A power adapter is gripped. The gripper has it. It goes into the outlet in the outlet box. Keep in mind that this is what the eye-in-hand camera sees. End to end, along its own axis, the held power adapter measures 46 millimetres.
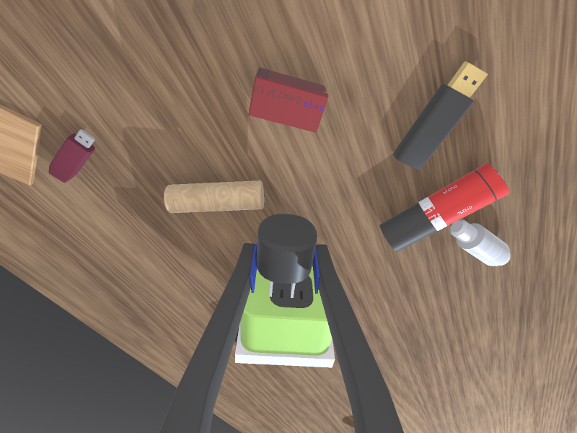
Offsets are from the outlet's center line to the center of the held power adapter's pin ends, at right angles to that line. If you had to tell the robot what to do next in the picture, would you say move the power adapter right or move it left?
I'd say move it right.
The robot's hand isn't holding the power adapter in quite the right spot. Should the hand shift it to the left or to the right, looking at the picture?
It should shift it to the right.
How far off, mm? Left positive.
6.5 mm
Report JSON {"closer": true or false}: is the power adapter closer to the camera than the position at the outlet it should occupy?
{"closer": true}
